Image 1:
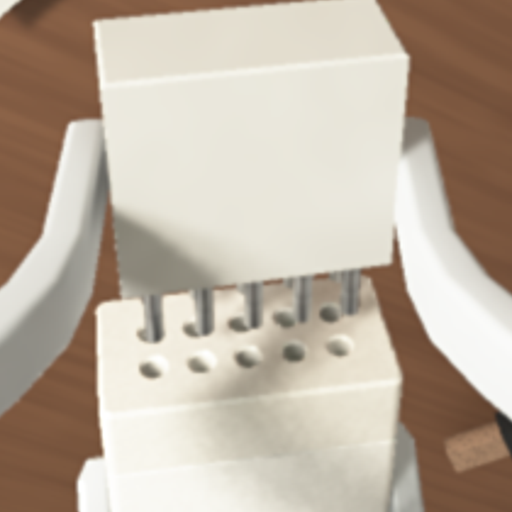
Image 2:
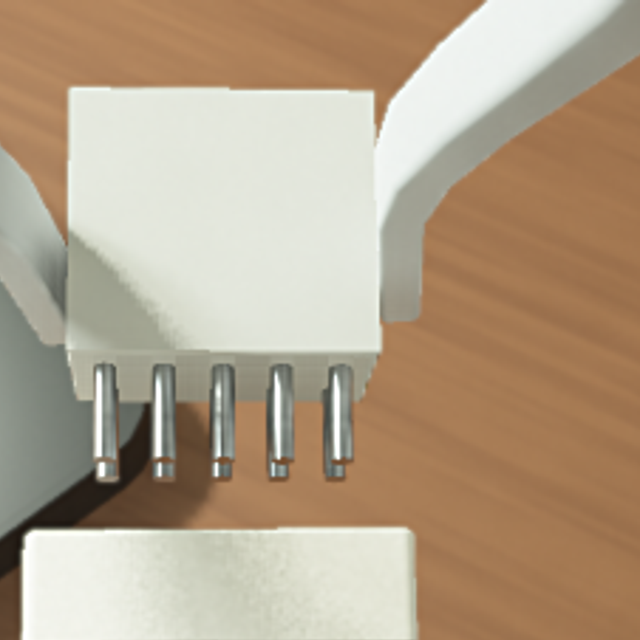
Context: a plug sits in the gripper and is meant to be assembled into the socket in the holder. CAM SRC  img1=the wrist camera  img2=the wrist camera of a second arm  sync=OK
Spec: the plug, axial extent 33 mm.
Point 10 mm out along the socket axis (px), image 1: [243, 271]

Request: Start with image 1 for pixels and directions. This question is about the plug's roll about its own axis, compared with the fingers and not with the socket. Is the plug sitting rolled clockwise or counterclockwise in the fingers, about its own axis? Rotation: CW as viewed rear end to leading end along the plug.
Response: Counterclockwise
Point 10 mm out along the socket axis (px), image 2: [218, 445]
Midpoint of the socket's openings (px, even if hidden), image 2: [219, 554]
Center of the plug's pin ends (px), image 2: [222, 470]

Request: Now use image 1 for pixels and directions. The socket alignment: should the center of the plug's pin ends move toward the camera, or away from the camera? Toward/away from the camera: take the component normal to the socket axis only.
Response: Away
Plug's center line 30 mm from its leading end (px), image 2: [220, 153]
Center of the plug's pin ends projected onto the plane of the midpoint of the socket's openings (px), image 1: [249, 352]
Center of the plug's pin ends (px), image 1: [249, 305]
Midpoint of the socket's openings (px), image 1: [244, 339]

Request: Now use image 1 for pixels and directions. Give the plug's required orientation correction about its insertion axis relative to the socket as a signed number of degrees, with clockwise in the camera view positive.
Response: 2°

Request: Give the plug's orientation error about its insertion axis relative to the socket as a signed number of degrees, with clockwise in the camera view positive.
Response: -2°
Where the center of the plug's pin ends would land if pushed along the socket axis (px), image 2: [223, 548]
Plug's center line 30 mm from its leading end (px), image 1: [247, 63]
